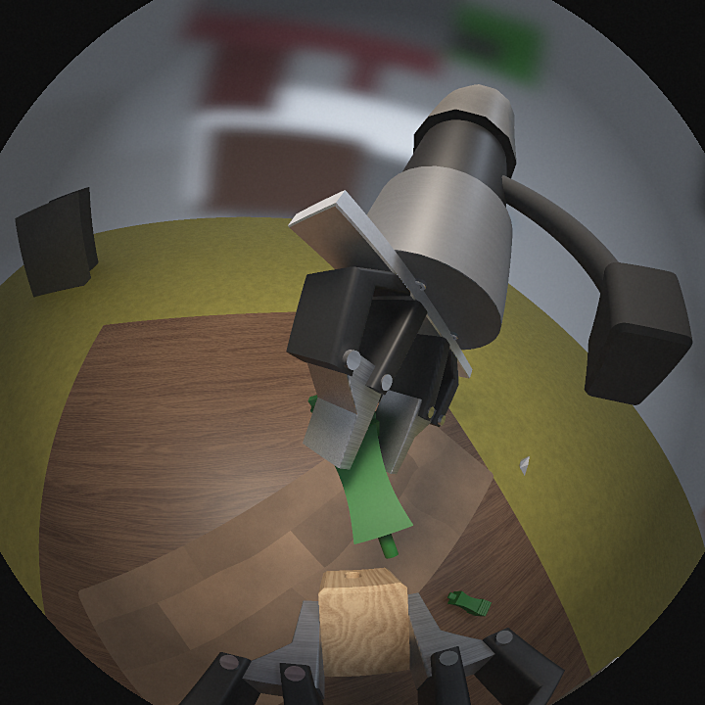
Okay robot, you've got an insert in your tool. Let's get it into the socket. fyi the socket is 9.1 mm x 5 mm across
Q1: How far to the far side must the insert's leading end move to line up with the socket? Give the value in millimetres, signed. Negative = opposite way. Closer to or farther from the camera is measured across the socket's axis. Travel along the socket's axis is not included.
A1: 1.8
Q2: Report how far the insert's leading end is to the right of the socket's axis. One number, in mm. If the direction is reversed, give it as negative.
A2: 13.0
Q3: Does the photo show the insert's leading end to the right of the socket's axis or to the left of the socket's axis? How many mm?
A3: right, 13.0 mm
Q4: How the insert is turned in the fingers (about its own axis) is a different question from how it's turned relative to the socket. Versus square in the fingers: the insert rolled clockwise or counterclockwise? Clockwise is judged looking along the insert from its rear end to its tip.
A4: counterclockwise
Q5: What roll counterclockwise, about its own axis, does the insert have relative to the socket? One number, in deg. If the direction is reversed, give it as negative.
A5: -9
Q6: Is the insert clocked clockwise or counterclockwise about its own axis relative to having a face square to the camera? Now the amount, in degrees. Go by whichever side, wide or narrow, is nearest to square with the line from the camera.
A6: clockwise, 1 degree
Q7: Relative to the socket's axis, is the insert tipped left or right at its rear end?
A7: left
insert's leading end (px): (391, 555)
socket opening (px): (352, 574)
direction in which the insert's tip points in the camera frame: [0.29, 0.78, -0.56]
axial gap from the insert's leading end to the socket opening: 6.9 mm
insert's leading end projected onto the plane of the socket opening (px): (392, 573)
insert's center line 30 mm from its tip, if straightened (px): (385, 471)
